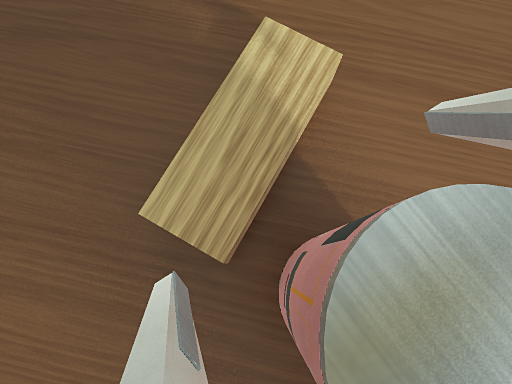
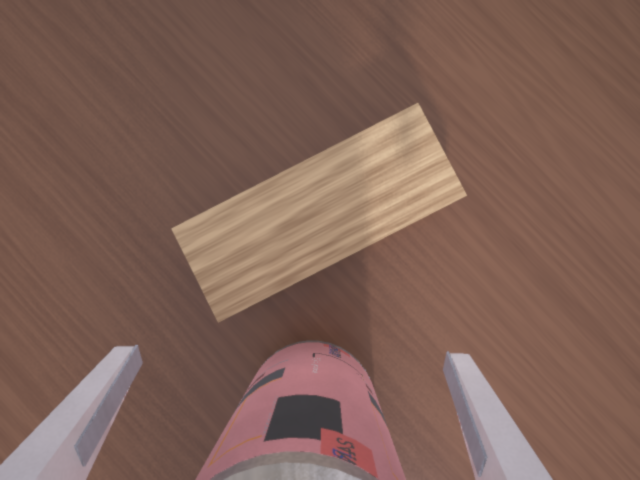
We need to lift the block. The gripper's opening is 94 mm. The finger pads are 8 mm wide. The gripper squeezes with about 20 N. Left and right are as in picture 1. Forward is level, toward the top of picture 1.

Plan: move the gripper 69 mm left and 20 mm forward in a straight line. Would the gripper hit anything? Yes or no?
No
